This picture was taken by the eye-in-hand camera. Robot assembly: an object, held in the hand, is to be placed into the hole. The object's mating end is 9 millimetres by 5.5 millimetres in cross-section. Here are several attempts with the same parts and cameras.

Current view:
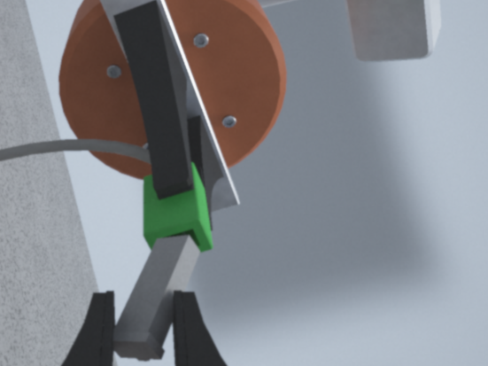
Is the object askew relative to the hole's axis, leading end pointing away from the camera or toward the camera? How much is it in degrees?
Toward, 8°
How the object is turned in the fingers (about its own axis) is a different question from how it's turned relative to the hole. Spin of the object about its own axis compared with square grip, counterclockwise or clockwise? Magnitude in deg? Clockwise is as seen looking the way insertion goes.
Counterclockwise, 33°
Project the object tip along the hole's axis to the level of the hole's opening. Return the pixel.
[177, 223]

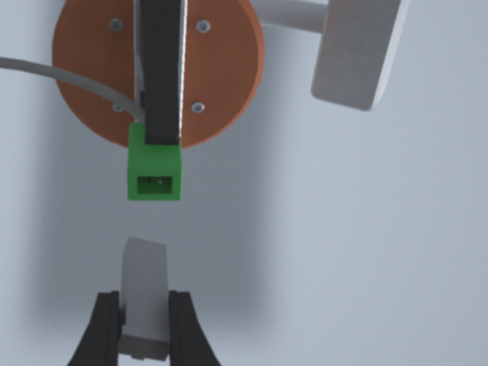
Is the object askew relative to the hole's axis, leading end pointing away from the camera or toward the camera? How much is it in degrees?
0°
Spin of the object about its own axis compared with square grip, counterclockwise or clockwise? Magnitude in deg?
Clockwise, 17°
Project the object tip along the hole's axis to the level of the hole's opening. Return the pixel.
[145, 185]

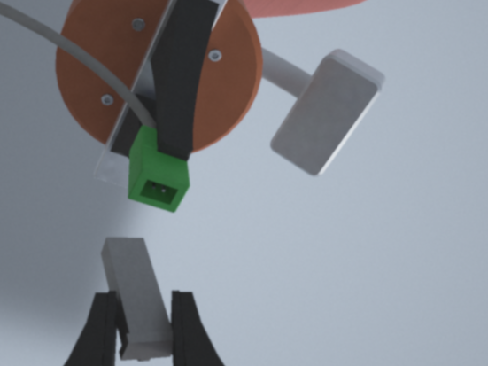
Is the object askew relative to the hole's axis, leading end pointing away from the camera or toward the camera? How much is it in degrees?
Toward, 6°
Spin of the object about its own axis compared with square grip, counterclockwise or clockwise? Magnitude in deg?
Clockwise, 16°
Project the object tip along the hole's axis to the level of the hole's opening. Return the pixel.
[125, 173]

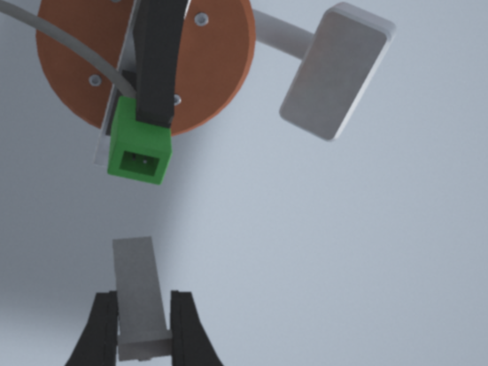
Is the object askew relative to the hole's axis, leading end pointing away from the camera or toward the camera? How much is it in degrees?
Toward, 3°
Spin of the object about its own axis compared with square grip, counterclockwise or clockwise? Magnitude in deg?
0°
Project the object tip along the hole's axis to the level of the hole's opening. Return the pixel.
[133, 186]

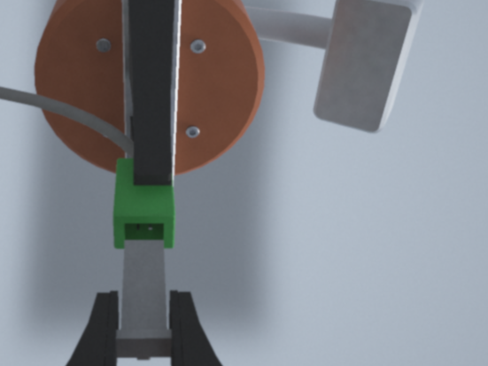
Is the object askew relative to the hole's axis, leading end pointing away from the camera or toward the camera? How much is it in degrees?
0°
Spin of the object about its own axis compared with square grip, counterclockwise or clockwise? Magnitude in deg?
0°
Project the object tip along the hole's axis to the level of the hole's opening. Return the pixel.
[144, 232]

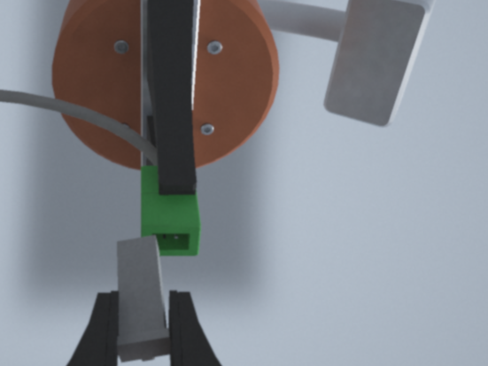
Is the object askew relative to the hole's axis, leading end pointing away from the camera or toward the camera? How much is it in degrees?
0°
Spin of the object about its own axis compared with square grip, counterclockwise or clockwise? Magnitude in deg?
Counterclockwise, 10°
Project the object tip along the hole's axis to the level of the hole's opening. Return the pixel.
[138, 223]

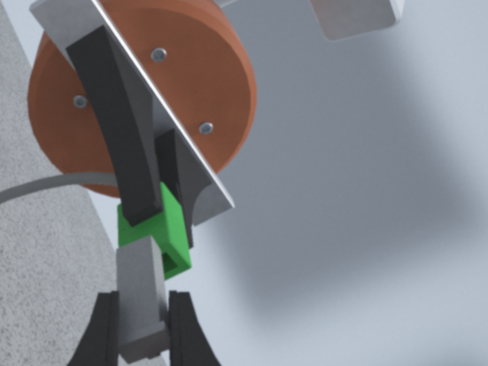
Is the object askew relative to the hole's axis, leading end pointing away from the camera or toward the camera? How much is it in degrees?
0°
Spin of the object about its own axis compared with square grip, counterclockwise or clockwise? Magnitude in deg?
Counterclockwise, 26°
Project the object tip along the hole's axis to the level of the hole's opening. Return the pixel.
[138, 246]

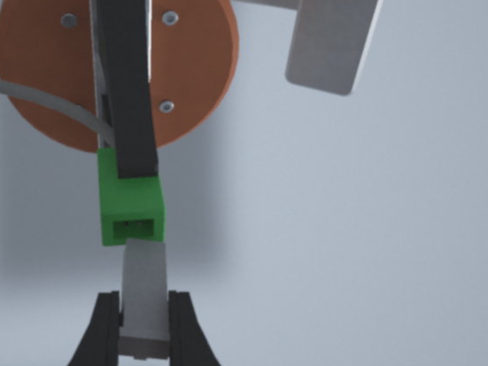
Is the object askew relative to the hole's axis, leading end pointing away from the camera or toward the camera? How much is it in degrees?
Away, 6°
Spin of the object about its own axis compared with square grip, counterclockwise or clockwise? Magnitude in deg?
Clockwise, 10°
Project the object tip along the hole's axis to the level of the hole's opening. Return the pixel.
[143, 241]
